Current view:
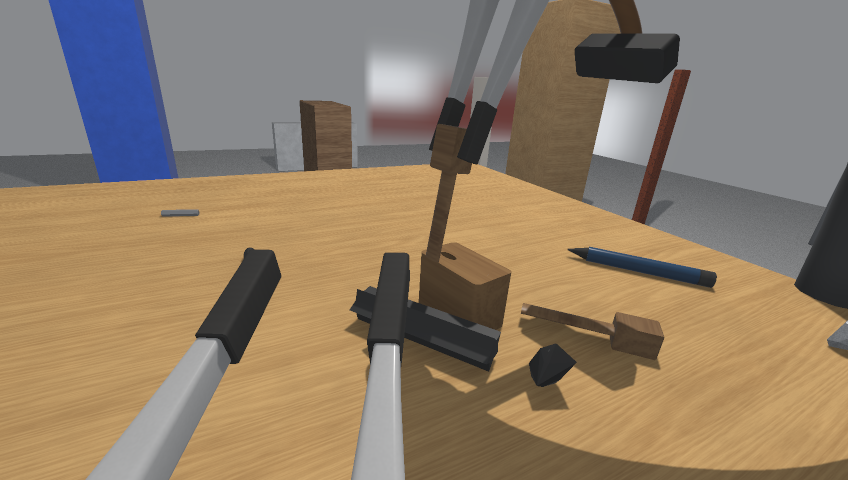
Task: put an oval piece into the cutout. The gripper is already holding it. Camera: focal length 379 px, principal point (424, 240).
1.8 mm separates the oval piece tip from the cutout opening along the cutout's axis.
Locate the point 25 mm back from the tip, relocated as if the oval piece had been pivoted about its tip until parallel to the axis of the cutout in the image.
(434, 228)
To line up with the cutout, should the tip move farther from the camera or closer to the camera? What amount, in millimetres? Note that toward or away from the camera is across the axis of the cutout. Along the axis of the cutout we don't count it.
12 mm farther
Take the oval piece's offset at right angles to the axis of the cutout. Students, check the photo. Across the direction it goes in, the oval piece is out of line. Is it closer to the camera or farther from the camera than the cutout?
Closer
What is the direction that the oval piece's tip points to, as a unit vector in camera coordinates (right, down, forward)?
[-0.18, 0.93, 0.31]
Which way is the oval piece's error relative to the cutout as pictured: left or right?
Left
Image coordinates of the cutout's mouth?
(448, 255)
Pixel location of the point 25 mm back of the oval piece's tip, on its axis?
(438, 227)
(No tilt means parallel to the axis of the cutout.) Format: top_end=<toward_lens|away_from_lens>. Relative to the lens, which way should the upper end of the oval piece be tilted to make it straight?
top_end=toward_lens
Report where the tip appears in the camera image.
(432, 258)
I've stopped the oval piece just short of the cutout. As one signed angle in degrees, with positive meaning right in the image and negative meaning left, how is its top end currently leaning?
7°
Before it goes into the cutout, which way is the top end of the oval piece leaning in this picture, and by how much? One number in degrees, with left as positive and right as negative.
-7°
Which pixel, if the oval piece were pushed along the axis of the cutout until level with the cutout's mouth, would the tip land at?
(432, 260)
